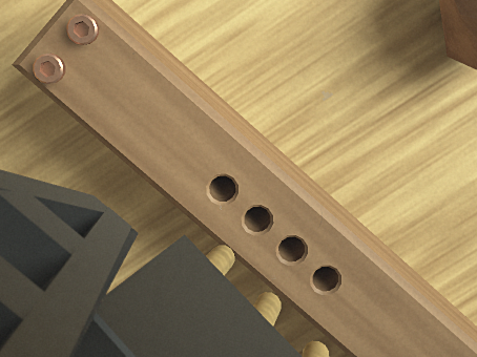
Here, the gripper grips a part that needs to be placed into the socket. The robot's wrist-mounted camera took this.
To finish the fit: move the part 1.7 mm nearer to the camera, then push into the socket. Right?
Not yet. Tilt the part's rear end 13° to the right and 8° further from the camera, pivoting on its leading end. Then make that move, and slide it straight in.
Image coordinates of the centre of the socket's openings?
(274, 235)
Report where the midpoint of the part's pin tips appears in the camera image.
(292, 329)
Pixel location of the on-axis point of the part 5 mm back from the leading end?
(285, 348)
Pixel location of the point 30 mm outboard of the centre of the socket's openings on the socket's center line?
(289, 330)
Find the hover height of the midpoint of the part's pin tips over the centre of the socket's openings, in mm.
26.9 mm
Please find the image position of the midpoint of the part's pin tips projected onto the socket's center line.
(287, 316)
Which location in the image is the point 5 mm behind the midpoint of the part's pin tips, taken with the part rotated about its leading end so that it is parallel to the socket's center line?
(296, 352)
